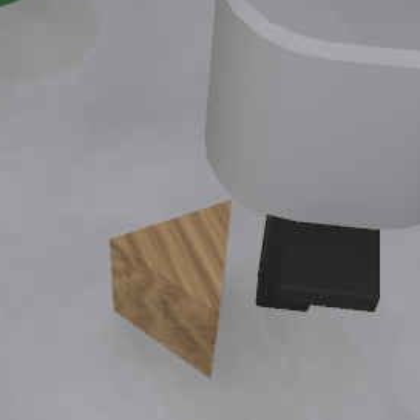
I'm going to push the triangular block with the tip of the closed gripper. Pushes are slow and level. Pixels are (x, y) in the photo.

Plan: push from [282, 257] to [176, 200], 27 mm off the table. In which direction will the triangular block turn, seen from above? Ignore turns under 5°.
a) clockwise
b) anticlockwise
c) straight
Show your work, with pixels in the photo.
In the photo, it goes mostly left.
The center of mass is at [184, 286]. Projected to the push's height, it's at [185, 274].
The push's line passes above the center of mass.
Pushing left, above the center of mass, turns it counterclockwise.
Answer: b
